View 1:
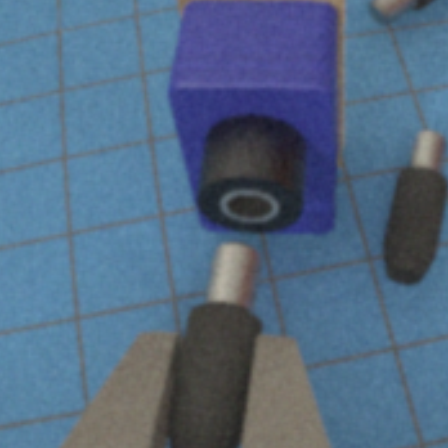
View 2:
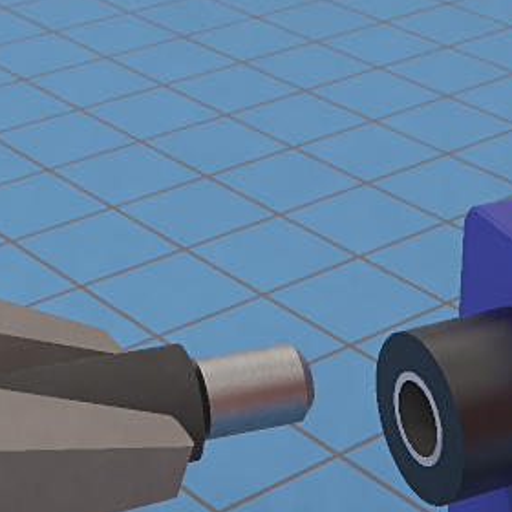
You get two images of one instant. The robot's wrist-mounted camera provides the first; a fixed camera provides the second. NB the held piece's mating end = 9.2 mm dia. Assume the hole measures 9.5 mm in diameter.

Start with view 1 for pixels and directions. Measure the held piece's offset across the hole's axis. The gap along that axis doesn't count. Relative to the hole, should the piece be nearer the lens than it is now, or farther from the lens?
Farther
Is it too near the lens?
Yes
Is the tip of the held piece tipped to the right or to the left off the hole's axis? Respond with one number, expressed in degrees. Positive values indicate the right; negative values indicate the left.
5
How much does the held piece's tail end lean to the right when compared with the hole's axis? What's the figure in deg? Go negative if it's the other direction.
-5
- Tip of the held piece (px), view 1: (239, 250)
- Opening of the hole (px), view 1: (249, 206)
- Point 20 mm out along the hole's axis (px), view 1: (241, 296)
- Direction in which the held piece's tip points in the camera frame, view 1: [0.10, -0.85, 0.51]
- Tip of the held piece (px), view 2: (304, 380)
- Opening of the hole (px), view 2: (417, 418)
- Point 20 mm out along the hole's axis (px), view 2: (266, 459)
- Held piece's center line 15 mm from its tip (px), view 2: (177, 403)
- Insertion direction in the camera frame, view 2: [0.89, -0.18, 0.41]
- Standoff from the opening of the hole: 15 mm
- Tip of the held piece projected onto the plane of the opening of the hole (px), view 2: (422, 350)
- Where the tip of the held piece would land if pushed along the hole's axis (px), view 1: (247, 179)
